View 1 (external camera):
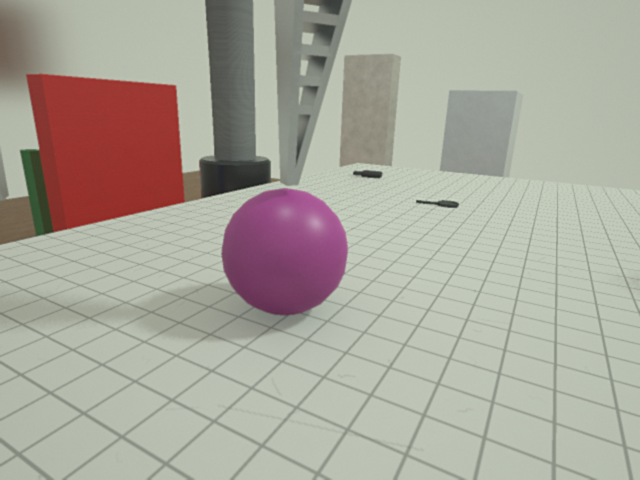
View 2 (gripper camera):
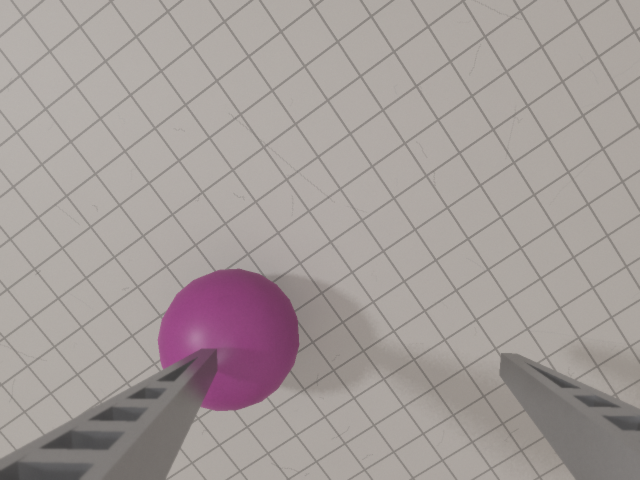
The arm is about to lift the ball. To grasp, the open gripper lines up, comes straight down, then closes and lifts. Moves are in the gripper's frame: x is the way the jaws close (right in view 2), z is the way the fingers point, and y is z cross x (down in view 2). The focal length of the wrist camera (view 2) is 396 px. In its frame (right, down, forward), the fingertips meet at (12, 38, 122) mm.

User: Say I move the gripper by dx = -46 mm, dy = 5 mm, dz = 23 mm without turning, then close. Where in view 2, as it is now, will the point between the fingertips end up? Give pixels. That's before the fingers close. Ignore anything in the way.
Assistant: (227, 344)

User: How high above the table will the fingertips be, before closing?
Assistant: 32 mm

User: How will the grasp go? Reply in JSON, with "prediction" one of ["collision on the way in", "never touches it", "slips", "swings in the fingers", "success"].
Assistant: {"prediction": "success"}

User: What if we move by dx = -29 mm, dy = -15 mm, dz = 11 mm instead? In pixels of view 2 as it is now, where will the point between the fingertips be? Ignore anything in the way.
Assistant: (267, 304)
